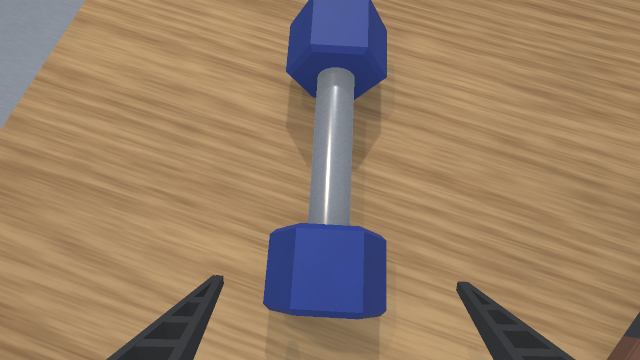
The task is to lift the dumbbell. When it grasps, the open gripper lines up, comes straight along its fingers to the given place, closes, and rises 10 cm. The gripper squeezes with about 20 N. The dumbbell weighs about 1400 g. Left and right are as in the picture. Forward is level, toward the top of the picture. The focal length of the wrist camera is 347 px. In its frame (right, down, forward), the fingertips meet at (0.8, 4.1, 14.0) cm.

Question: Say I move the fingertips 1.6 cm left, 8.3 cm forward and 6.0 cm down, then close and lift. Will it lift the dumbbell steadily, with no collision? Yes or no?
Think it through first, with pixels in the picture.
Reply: Open fingertips: (232, 145) and (379, 149)
Their height above the table: 2.0 cm
Way in: clear.
The fingers overlap it by 2.6 cm from their tips.
Width at the pads: 2.3 cm
Once gripped, the pads press on it head-on.
Weight: about 1400 g
Center of mass: (332, 150)
The pads can hold that.
Answer: Yes
